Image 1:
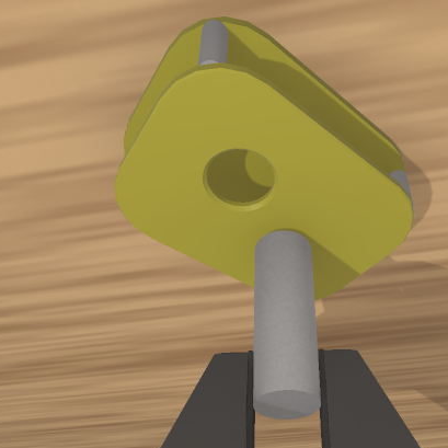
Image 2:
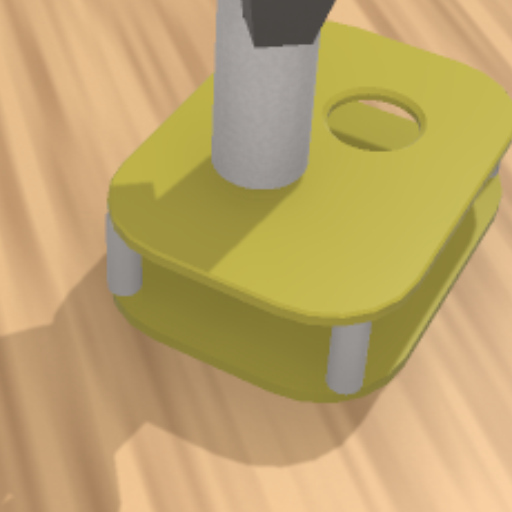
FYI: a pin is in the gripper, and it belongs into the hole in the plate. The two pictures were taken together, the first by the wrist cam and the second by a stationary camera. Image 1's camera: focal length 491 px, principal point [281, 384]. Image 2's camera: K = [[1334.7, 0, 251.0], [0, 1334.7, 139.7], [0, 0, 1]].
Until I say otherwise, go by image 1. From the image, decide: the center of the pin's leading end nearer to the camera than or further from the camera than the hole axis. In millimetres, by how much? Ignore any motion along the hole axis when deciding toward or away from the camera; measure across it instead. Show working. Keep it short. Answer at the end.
Image 1: tip at [283, 251], hole at [240, 182]
Image 2: tip at [259, 157], hole at [374, 118]
Let g be the gap along the axis, d the offset away from image 1's camera, and s the offset to the right in image 1
s ≈ 9.6 mm
In image 1 it looks 15.1 mm out along the axis: 0.64 g + 0.77 d - 0.05 s = 15.1
In image 2 it looks -7.7 mm out along the axis: 0.8 g - 0.17 d - 0.58 s = -7.7
Solving: g = 1.4 mm, d = 19.1 mm
So: Further, 19.1 mm
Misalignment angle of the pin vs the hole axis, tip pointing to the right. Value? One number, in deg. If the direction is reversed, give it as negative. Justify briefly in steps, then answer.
Tip at [283, 251]
30 mm back along its center line: [285, 356]
If it were straight, that would be at [285, 356]
The difference has a component of 0.0 px to the right
At about 4.62 px/mm, that's 0.0 / 4.62 = 0.0 mm
Its back end leans asin(0.0 / 30) = 0° that way
So: 0
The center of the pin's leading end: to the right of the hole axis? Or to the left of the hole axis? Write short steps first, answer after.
Tip at [283, 251], hole at [240, 182]
Gap along the axis ≈ 1.5 mm
Pushed straight in, it lands at [282, 247]
Its miss has a component of 42.0 px to the right
Scale that way ≈ 4.37 px/mm
Offset = 42.0 / 4.37 = 9.6 mm
So: Right
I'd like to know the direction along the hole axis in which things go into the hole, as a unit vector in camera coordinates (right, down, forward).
[-0.02, -0.88, 0.47]
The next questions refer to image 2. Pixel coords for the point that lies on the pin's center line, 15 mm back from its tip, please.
[265, 73]
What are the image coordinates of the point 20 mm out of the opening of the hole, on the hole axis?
[388, 7]
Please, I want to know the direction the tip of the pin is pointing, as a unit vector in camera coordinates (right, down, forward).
[-0.05, 0.78, 0.63]
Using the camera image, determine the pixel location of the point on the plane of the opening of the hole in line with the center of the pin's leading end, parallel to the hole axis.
[259, 165]
